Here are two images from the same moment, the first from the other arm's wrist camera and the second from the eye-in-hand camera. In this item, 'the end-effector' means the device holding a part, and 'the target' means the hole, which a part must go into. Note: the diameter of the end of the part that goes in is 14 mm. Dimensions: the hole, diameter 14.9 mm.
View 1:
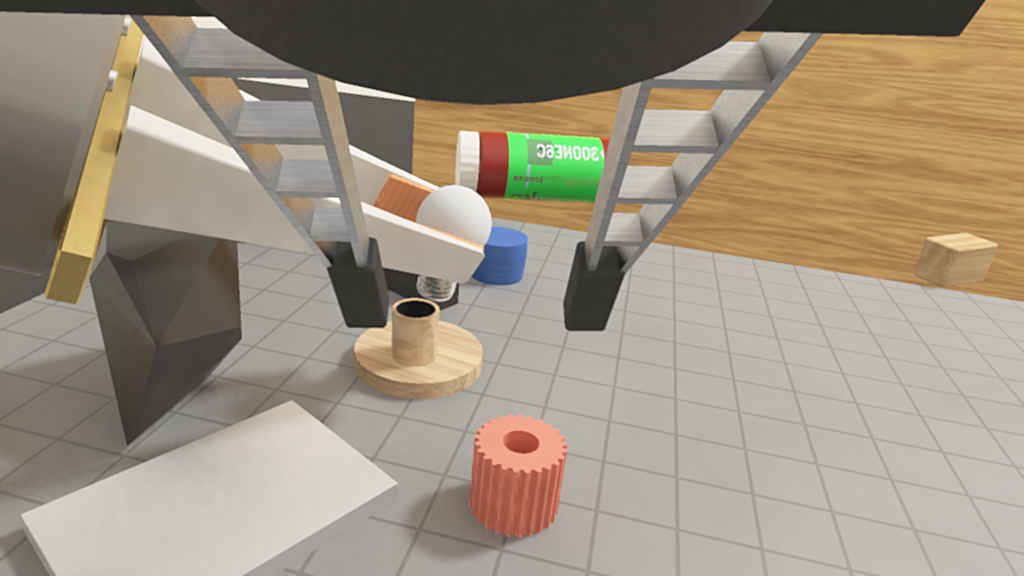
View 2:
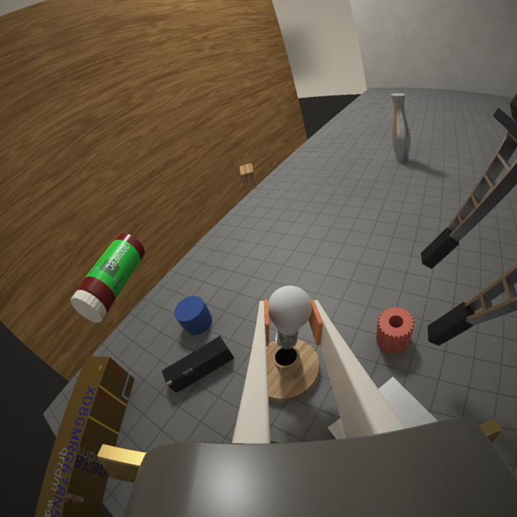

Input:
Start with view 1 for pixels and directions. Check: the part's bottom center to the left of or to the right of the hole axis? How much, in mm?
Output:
right, 7 mm

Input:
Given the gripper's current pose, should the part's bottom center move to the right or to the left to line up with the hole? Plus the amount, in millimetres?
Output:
left, 7 mm

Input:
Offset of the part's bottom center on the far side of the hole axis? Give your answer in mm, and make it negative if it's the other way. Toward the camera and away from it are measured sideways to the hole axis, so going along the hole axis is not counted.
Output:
-1

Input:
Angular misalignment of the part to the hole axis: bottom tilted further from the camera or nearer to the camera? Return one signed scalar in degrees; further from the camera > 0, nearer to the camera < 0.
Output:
+13

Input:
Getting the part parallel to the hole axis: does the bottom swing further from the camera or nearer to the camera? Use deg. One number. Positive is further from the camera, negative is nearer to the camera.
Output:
-13

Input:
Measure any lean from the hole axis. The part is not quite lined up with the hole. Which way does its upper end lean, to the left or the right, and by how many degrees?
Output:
To the right, 10°
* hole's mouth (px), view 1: (415, 308)
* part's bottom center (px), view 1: (434, 290)
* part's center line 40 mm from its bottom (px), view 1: (461, 198)
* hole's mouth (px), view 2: (285, 356)
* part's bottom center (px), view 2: (286, 341)
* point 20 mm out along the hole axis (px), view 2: (279, 340)
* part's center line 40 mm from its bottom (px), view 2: (291, 294)
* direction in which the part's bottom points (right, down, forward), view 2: [0.00, 0.83, 0.55]
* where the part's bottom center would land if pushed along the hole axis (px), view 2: (288, 347)
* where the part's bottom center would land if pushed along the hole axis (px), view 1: (433, 310)

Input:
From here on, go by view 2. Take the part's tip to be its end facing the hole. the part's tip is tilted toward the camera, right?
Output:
yes

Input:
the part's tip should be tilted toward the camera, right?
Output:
no
